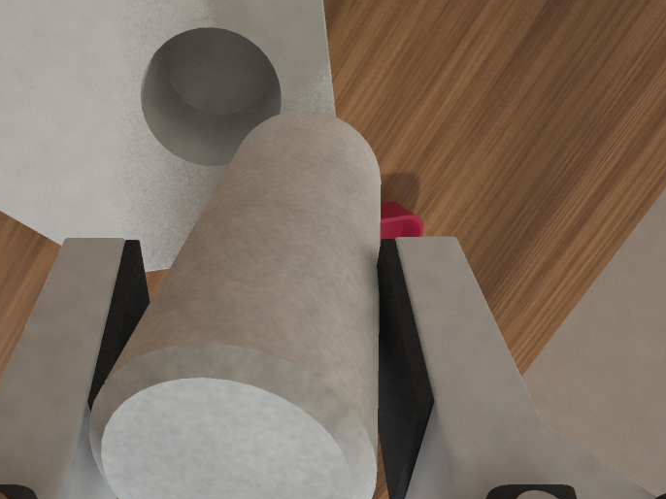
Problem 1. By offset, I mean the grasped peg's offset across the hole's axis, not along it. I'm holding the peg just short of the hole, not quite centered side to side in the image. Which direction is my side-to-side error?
Rightward.

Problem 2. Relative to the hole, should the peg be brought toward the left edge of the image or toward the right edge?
It should be brought toward the left edge.

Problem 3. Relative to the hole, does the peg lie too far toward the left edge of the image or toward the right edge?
It lies too far toward the right edge.

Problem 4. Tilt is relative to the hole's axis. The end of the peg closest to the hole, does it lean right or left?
It leans right.

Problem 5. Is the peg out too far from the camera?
Yes
